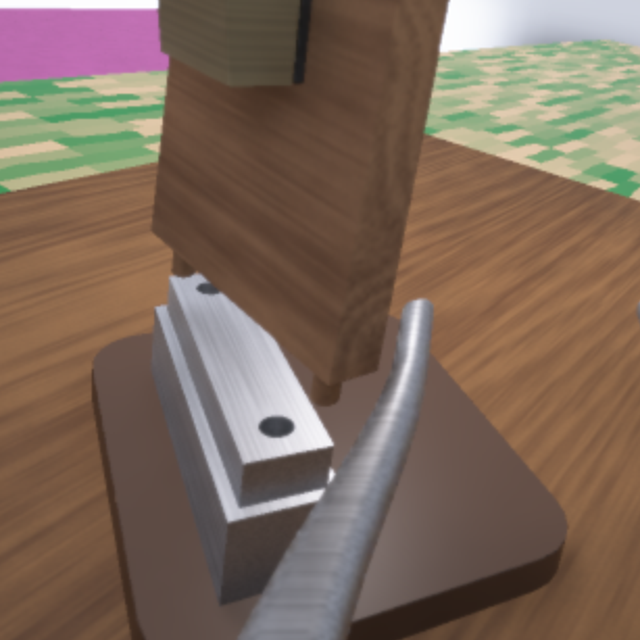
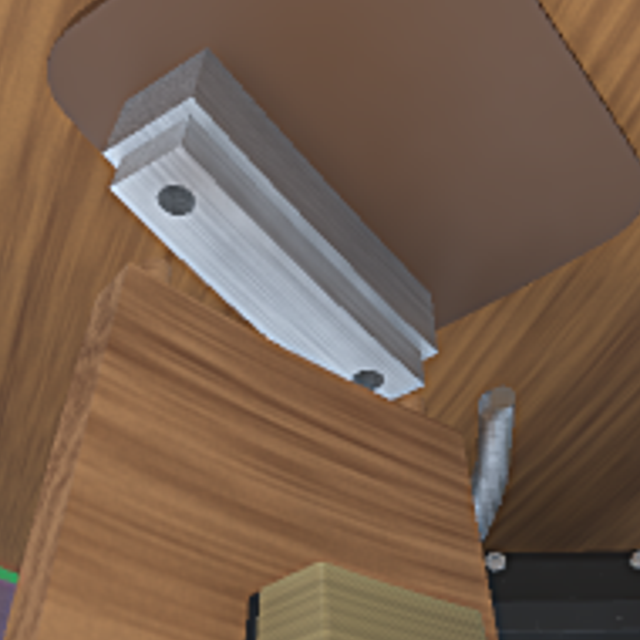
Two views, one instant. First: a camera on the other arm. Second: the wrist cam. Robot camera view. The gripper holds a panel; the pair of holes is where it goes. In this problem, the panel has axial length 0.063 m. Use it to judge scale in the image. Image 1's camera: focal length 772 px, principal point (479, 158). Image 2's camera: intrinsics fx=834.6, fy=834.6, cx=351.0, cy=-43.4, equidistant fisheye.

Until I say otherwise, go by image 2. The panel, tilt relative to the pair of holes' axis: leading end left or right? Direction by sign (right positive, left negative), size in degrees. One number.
-1.8
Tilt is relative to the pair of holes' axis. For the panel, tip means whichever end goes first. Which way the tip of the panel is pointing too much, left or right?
It points too much to the left.
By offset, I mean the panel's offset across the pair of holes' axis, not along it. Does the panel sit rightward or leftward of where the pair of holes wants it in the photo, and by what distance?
Rightward, 2.2 mm
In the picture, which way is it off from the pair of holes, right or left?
right
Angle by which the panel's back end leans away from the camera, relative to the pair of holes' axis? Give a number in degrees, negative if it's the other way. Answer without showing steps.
-1.4
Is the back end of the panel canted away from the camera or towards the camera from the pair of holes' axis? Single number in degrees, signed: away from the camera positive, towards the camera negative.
-1.4
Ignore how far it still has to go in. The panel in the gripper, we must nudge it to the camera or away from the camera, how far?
To the camera, 2.8 mm.
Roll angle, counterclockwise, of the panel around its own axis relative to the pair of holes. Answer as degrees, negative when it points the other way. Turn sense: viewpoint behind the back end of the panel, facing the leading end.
15.4
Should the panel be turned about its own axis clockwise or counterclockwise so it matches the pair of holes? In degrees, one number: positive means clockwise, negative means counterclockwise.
15.4
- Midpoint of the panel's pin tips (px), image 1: (245, 330)
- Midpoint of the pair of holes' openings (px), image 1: (239, 348)
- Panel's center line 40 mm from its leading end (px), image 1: (278, 101)
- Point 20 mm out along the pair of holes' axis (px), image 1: (249, 242)
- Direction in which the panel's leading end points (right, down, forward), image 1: [-0.20, 0.95, 0.25]
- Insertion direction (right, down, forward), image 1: [-0.17, 0.95, 0.27]
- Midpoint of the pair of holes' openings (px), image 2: (279, 300)
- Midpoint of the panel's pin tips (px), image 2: (291, 341)
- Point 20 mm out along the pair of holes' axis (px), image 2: (270, 405)
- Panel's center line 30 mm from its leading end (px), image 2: (288, 514)
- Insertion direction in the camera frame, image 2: [-0.01, -0.36, 0.93]
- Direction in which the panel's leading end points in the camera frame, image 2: [-0.04, -0.34, 0.94]
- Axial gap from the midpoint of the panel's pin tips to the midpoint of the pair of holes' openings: 5.5 mm
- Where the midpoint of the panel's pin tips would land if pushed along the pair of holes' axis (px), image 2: (293, 314)
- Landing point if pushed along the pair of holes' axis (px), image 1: (243, 358)
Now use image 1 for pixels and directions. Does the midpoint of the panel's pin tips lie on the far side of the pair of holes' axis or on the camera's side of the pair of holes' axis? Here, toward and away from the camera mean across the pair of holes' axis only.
Camera's side
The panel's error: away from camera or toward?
Toward the camera.
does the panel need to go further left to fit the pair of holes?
yes
